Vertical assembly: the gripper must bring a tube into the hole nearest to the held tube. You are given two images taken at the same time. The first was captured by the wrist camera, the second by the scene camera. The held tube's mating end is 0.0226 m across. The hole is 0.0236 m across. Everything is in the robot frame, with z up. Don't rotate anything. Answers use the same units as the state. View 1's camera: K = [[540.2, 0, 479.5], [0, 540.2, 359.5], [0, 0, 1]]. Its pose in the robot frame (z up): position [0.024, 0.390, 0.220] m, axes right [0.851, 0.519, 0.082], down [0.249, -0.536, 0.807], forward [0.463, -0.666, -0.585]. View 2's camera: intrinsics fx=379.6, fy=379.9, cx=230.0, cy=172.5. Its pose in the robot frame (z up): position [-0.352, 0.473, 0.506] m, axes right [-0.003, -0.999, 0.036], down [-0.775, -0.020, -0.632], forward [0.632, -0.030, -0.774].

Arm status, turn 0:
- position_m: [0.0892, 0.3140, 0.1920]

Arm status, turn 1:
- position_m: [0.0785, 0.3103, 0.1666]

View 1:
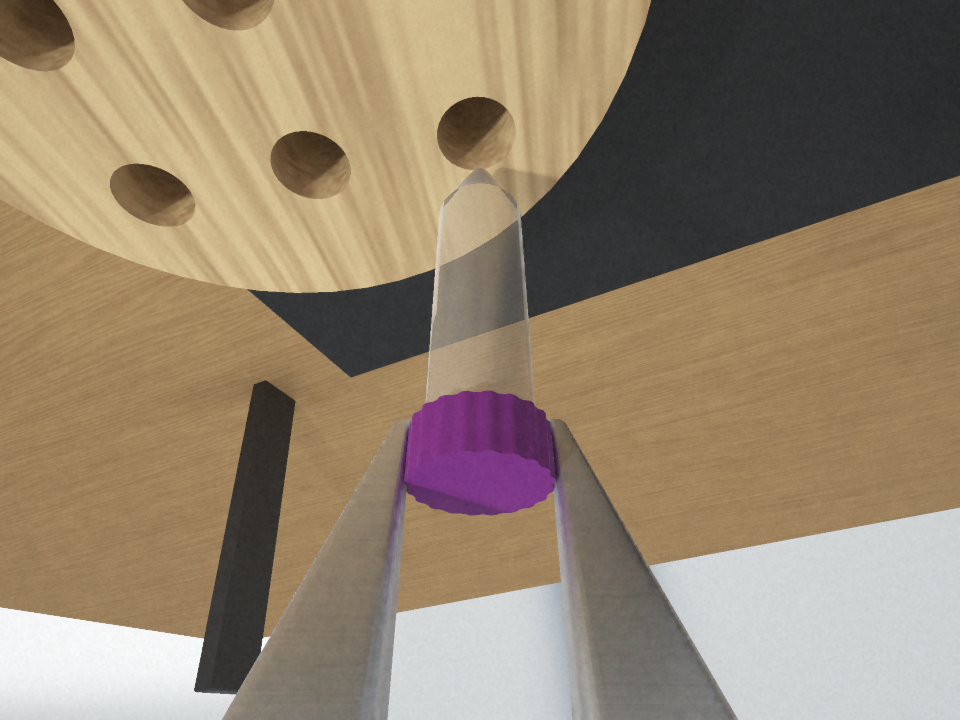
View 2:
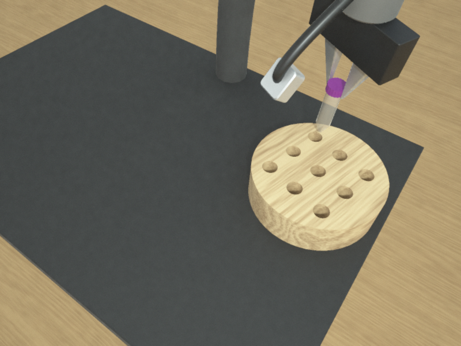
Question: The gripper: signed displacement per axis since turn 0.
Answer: [-0.0107, -0.0037, -0.0254]
